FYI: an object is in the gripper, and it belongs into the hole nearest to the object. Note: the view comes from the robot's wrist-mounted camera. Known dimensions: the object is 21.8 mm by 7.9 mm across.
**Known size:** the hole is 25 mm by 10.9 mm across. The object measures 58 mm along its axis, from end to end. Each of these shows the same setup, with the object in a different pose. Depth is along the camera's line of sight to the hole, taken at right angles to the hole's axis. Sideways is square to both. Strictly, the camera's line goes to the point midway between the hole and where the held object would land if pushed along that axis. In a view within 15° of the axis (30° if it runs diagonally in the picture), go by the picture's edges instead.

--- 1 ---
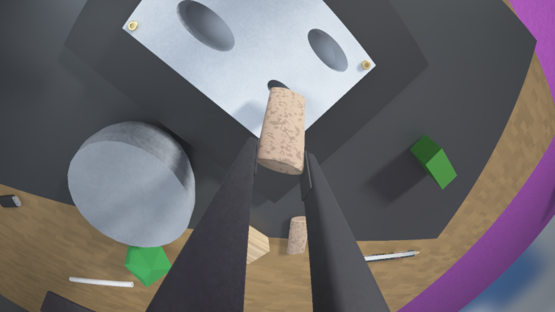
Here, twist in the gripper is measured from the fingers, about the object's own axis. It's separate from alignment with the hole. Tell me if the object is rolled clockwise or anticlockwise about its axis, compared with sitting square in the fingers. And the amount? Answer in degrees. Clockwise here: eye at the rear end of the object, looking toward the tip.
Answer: 0 degrees
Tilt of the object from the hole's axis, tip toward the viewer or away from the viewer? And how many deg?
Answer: Toward, 8 degrees
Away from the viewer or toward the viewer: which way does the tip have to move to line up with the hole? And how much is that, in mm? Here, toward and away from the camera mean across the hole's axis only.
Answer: Away, 1 mm
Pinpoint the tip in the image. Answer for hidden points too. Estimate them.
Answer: (288, 94)
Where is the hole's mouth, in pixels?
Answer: (282, 94)
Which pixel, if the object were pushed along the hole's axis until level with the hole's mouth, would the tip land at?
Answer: (285, 90)
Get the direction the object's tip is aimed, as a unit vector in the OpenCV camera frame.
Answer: [0.09, -0.71, 0.69]
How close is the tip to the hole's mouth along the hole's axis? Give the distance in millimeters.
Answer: 8 mm

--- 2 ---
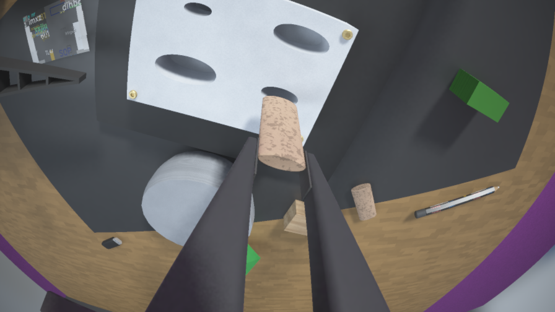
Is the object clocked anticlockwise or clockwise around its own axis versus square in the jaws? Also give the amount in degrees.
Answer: 0 degrees
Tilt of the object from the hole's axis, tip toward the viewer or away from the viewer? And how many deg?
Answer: 0 degrees
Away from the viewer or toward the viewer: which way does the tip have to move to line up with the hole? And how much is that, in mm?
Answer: 0 mm
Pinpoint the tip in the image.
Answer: (279, 103)
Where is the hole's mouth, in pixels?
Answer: (279, 96)
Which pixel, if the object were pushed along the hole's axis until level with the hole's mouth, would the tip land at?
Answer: (279, 96)
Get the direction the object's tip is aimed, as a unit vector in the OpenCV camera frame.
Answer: [-0.01, -0.61, 0.79]
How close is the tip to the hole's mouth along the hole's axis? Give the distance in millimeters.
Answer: 10 mm

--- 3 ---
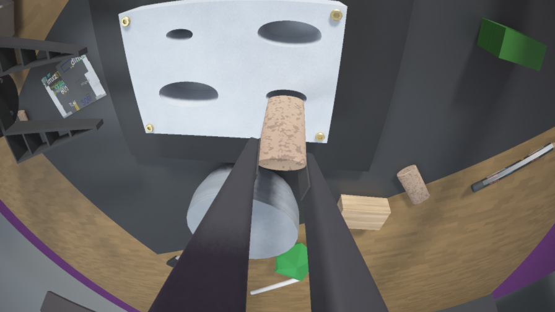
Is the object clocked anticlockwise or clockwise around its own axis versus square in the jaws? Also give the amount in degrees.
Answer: Anticlockwise, 17 degrees
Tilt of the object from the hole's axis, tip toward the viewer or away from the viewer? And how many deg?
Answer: 0 degrees
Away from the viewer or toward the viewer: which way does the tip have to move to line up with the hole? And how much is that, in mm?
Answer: Toward, 1 mm
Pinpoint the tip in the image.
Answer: (286, 101)
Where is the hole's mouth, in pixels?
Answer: (286, 97)
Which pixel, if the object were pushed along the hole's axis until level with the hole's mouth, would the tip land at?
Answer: (286, 99)
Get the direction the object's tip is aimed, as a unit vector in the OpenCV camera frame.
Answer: [0.06, -0.64, 0.77]
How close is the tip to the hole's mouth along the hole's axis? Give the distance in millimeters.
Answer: 2 mm

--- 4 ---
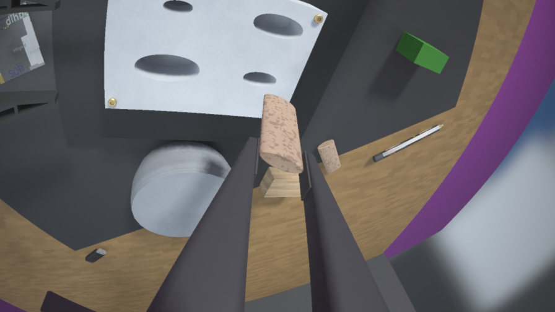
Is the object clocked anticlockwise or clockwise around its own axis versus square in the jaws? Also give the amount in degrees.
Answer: Clockwise, 12 degrees
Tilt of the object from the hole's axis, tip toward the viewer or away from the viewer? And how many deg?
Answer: Away, 16 degrees
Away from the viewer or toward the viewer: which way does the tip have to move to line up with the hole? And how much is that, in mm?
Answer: Toward, 2 mm
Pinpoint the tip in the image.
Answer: (279, 103)
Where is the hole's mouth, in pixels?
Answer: (260, 79)
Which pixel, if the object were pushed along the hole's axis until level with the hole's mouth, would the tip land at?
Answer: (265, 79)
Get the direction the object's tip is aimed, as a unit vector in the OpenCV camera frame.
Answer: [-0.01, -0.61, 0.79]
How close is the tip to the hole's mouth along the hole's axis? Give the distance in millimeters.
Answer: 31 mm

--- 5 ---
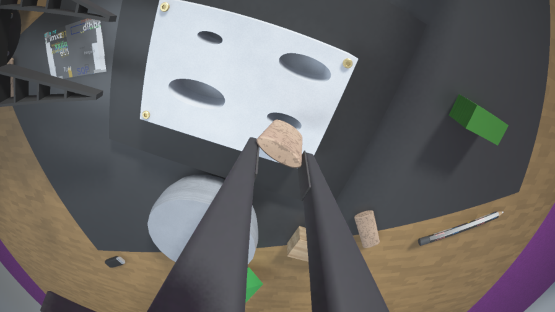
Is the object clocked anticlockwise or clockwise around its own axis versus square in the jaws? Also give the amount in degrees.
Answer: Clockwise, 14 degrees
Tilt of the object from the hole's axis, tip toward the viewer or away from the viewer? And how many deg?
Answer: Away, 15 degrees
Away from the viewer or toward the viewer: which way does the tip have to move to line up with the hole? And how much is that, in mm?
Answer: 0 mm
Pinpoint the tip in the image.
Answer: (287, 130)
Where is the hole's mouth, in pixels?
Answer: (284, 121)
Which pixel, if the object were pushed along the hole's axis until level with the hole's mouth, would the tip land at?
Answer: (287, 122)
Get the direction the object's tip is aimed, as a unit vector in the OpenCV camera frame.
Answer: [0.11, -0.26, 0.96]
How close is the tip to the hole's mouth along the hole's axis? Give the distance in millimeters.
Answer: 13 mm

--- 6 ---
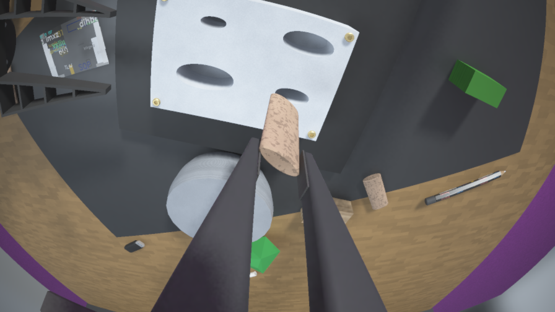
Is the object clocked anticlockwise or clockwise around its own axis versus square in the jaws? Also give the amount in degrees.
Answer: Clockwise, 23 degrees
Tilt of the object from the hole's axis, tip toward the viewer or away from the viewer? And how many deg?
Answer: Away, 2 degrees
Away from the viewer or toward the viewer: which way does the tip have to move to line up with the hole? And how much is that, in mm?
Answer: Away, 7 mm
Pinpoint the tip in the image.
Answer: (284, 104)
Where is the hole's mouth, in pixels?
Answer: (292, 96)
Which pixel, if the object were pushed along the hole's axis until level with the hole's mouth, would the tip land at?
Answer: (283, 88)
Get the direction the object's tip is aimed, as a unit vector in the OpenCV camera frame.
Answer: [0.06, -0.59, 0.80]
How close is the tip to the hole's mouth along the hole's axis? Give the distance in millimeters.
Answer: 26 mm
